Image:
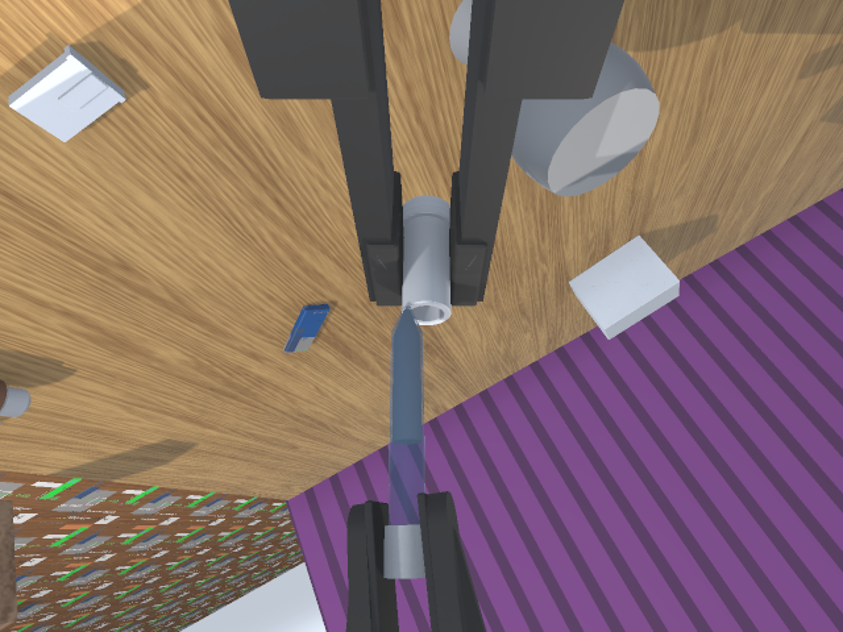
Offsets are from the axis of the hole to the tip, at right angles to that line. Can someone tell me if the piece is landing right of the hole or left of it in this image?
It's landing left of it.
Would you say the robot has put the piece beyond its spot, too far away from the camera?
No
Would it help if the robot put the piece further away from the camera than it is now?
Yes
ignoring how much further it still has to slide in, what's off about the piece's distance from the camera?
it's too close
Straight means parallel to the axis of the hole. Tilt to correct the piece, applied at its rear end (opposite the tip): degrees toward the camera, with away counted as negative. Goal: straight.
4.8°
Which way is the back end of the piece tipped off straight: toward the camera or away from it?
The back end is tipped away from the camera.
